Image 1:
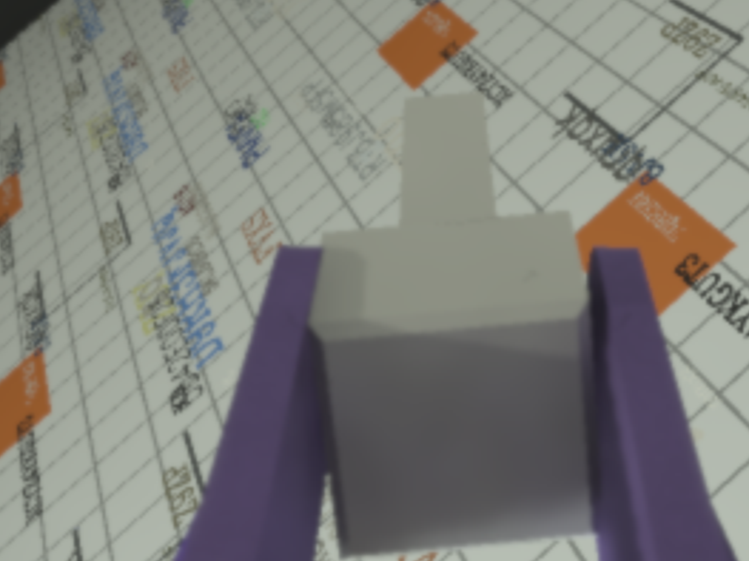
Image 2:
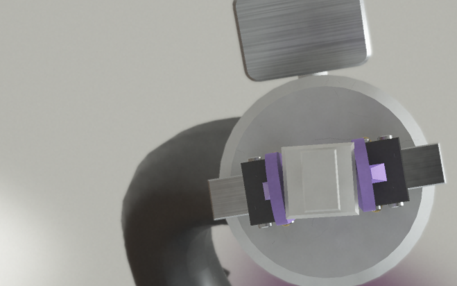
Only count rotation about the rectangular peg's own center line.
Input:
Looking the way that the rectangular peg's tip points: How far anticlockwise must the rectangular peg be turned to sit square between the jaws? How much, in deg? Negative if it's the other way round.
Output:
-5
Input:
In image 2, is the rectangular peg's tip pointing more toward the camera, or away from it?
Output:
toward
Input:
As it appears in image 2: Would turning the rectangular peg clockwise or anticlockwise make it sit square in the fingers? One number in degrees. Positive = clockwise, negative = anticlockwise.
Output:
-5
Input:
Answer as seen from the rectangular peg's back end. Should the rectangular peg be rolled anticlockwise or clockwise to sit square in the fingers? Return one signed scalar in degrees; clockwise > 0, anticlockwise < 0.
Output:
5
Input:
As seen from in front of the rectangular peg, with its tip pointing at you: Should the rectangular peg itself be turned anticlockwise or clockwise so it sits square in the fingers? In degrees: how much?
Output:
5° anticlockwise
